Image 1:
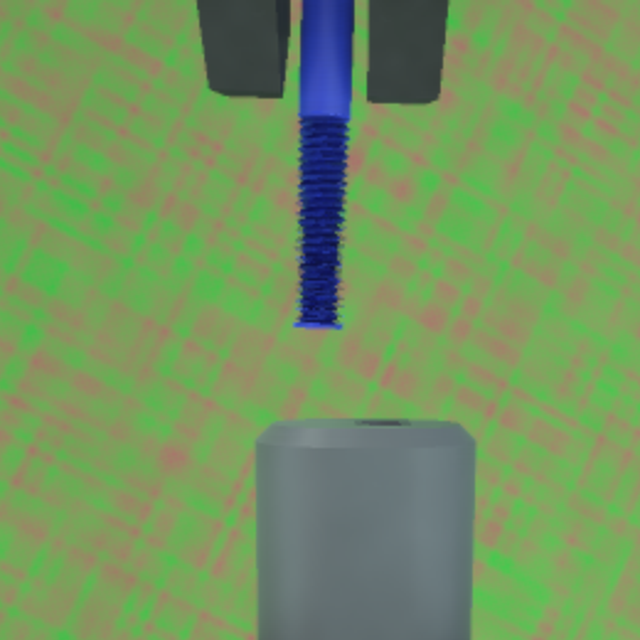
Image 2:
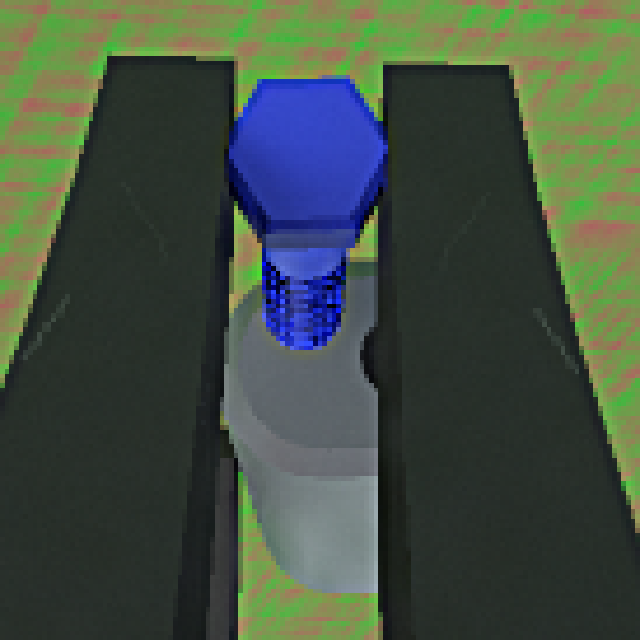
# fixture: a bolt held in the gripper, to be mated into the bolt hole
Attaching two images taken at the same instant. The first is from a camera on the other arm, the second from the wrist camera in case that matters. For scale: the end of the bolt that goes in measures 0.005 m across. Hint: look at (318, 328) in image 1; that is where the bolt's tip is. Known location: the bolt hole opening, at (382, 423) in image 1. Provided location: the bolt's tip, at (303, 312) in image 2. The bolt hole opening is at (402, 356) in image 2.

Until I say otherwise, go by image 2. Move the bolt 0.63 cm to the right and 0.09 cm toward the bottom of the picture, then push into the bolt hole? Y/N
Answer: No. Tilt the bolt's back end 2° to the left, pivoting on its leading end. Then make that move, and push it straight in.
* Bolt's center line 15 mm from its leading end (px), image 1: (323, 162)
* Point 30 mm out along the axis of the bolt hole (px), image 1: (385, 91)
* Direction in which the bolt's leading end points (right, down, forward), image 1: [-0.04, 0.96, 0.26]
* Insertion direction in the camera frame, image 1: [-0.01, 0.97, 0.26]
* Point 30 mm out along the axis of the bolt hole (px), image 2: (407, 242)
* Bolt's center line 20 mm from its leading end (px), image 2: (305, 232)
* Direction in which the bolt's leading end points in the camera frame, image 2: [-0.03, 0.32, 0.95]
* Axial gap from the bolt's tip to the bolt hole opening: 0.89 cm
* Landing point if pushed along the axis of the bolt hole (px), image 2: (307, 342)
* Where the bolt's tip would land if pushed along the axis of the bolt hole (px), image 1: (318, 422)

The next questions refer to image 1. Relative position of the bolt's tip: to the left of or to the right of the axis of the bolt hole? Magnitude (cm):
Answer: 0.63 cm left

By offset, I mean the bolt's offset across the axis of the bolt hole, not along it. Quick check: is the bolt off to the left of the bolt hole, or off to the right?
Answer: It's off to the left.

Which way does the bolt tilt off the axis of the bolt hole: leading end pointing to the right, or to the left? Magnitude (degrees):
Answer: 2° left
